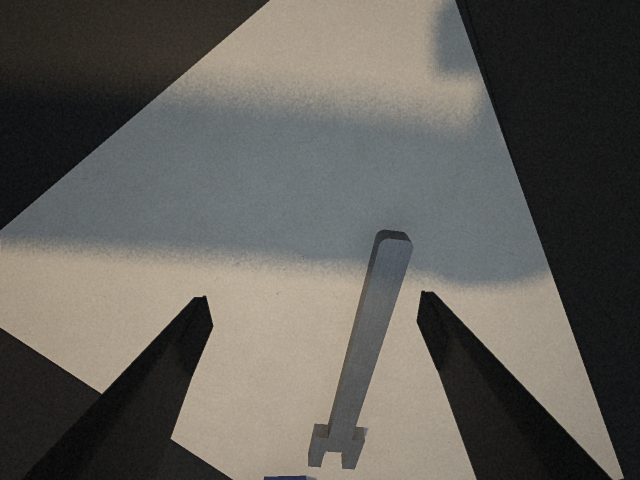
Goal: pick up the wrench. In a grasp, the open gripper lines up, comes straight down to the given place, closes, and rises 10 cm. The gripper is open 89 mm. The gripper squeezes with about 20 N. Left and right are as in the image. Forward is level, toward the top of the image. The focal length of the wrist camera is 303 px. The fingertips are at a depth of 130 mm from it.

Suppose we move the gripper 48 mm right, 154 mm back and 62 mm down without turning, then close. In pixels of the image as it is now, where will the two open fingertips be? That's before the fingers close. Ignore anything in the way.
[320, 403] and [426, 400]

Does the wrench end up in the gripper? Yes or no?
Yes

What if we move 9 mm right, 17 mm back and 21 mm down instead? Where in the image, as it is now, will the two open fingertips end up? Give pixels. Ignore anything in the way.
[245, 310] and [418, 306]

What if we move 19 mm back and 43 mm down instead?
[238, 286] and [391, 282]

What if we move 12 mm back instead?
[214, 332] and [414, 327]

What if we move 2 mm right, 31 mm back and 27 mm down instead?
[237, 321] and [399, 318]
